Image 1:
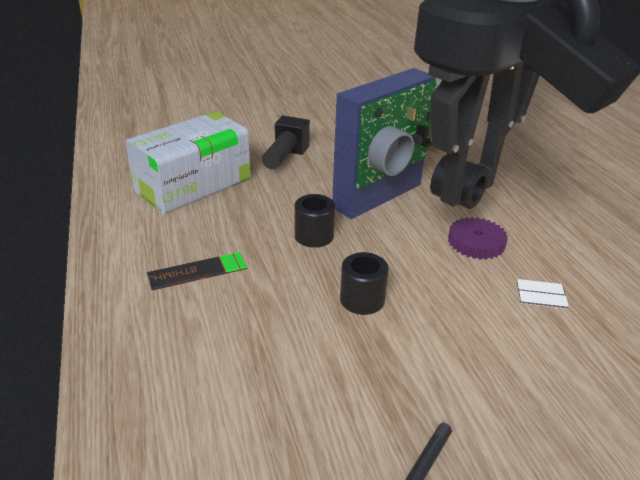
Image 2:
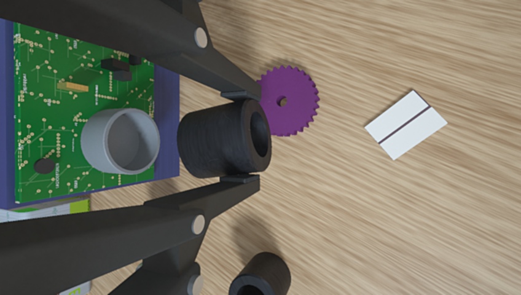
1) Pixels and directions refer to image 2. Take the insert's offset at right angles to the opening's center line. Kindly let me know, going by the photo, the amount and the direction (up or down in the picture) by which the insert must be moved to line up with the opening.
Up, 1.5 mm
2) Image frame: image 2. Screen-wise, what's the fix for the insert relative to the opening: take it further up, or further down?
Take it further up on the screen.
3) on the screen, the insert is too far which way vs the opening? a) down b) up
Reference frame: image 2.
a
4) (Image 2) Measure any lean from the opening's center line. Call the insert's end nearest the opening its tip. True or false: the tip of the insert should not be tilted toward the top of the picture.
False
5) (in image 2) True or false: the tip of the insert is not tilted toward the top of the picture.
True
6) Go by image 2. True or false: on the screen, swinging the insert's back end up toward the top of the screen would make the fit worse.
True
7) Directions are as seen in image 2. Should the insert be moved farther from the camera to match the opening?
Yes
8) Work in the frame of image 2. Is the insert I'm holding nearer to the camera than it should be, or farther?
It's nearer than it should be.
